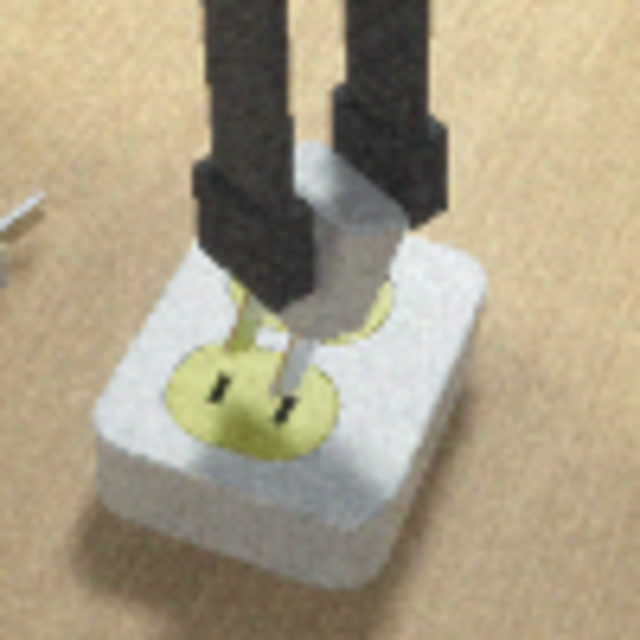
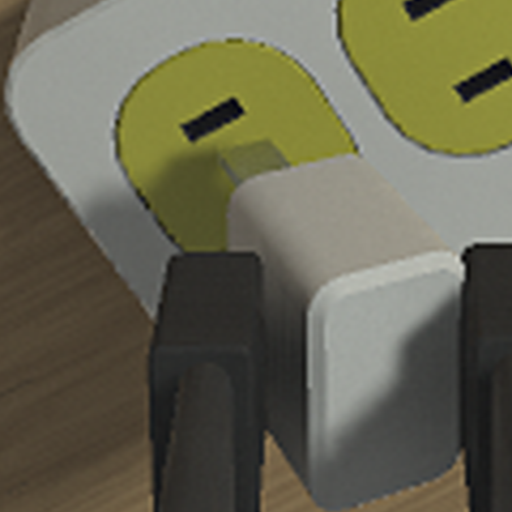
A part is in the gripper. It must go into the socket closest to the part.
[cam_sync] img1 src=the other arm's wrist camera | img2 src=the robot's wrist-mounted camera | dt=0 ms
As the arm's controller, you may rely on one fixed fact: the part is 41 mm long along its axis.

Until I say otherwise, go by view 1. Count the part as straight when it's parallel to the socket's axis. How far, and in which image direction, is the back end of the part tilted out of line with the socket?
16° to the right

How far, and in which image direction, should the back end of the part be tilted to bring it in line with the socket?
16° to the left

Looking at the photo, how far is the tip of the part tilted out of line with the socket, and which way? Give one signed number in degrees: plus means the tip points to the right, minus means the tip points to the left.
-16°

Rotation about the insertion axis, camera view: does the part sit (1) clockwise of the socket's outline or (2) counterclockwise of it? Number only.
1

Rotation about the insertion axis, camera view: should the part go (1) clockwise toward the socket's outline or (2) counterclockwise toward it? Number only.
2

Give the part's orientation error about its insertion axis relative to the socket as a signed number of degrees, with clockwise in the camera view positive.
29°

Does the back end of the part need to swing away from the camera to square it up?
No

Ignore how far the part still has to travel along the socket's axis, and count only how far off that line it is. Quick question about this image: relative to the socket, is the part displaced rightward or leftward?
It's displaced rightward.

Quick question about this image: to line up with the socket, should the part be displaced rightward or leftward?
It should be displaced leftward.

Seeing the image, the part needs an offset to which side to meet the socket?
The left
